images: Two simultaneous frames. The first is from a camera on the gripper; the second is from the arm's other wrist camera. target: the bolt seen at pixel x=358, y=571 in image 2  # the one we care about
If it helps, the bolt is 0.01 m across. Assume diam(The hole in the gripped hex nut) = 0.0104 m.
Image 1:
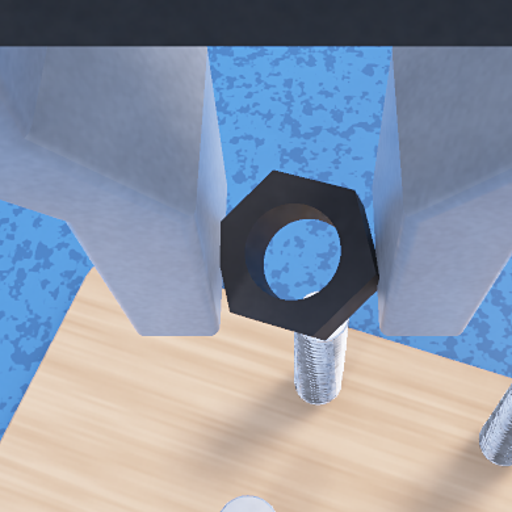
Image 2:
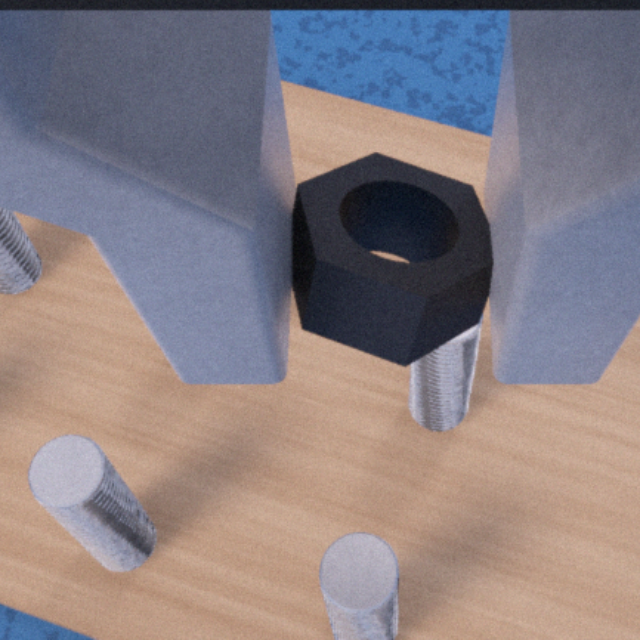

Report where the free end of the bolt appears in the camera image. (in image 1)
(321, 315)
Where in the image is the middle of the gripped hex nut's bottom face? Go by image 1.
(307, 262)
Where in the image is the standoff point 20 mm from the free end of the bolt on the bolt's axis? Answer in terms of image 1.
(324, 262)
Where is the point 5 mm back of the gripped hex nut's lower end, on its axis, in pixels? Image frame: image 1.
(298, 256)
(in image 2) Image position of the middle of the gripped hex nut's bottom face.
(380, 290)
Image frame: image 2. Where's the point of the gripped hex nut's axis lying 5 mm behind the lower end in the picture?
(391, 250)
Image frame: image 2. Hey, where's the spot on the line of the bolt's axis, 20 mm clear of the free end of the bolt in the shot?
(353, 527)
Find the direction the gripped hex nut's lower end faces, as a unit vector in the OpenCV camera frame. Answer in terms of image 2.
[-0.20, 0.74, 0.65]
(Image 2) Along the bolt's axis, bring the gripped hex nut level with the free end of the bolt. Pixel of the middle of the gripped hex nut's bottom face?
(383, 458)
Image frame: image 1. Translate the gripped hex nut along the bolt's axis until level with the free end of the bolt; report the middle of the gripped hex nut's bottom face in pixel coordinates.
(305, 393)
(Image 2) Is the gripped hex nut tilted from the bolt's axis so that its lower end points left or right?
Left
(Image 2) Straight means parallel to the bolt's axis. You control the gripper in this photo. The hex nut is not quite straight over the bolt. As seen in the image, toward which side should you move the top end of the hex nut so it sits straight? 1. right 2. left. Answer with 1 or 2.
2
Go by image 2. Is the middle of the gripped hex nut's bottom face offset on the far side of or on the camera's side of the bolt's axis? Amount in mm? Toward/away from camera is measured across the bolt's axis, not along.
Far side, 13.8 mm
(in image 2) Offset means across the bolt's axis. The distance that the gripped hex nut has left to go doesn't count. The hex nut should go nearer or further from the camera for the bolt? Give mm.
Nearer, 13.8 mm.
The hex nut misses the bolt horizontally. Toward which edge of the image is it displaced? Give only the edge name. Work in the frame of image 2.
right
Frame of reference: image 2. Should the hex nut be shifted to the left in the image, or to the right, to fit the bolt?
It should be shifted to the left.
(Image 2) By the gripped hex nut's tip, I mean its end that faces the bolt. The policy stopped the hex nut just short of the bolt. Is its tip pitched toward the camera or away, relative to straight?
Its tip is pitched toward the camera.
